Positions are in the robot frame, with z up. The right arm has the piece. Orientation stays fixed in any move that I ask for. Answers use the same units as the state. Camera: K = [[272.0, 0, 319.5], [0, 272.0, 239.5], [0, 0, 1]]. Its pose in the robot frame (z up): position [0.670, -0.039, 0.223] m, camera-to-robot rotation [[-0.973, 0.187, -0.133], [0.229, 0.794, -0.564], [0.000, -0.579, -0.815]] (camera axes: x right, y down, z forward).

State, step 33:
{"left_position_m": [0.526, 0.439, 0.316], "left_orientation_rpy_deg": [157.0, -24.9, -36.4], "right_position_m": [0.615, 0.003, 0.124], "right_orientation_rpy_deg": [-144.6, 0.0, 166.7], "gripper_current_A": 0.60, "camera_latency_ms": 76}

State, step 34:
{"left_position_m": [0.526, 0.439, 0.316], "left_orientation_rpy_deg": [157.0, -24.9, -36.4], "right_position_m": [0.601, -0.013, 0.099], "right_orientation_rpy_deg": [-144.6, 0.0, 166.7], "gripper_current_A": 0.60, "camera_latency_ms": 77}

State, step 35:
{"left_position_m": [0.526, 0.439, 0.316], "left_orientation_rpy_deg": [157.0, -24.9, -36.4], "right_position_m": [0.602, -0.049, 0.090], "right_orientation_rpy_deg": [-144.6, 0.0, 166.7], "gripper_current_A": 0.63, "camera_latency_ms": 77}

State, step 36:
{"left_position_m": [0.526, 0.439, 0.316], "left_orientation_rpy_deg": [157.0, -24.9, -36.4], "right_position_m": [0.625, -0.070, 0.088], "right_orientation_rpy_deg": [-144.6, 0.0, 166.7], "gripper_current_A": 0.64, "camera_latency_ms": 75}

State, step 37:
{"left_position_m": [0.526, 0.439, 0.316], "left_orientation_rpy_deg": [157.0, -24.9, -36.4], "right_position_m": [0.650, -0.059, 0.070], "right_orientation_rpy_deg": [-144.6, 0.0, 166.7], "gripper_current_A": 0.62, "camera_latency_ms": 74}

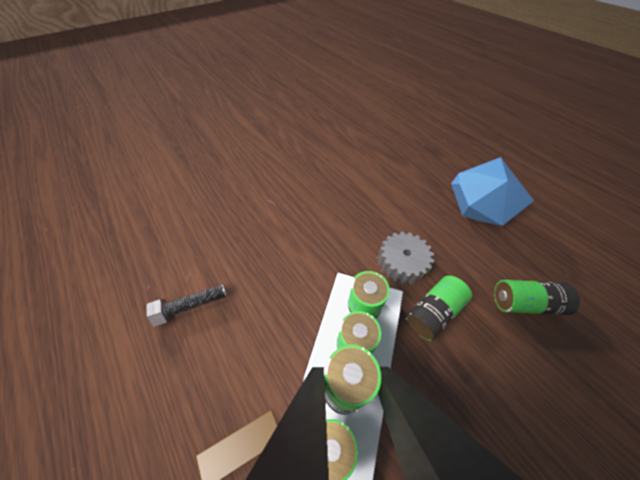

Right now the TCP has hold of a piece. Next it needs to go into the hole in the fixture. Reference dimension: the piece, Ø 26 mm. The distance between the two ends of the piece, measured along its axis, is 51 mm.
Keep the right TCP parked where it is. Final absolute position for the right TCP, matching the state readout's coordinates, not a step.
[0.650, -0.059, 0.070]
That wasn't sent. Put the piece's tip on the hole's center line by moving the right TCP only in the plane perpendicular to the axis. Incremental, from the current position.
[0.000, 0.000, 0.000]
